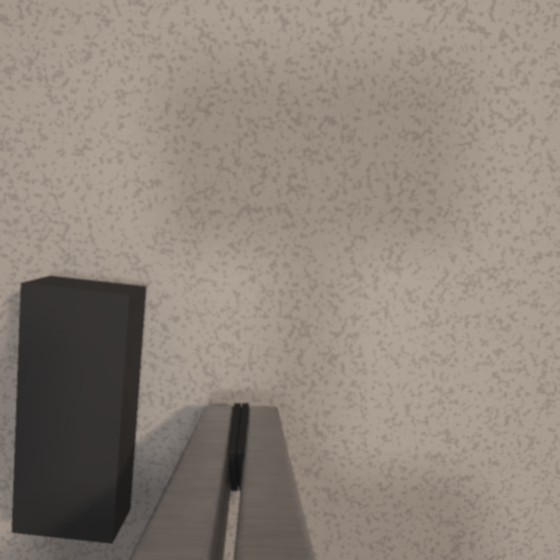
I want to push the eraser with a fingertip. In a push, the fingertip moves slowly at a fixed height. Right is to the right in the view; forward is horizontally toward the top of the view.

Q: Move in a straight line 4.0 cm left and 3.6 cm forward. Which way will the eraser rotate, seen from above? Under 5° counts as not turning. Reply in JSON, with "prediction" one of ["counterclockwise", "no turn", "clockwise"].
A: {"prediction": "counterclockwise"}

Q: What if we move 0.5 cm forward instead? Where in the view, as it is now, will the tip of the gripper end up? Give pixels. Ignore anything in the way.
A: [242, 400]
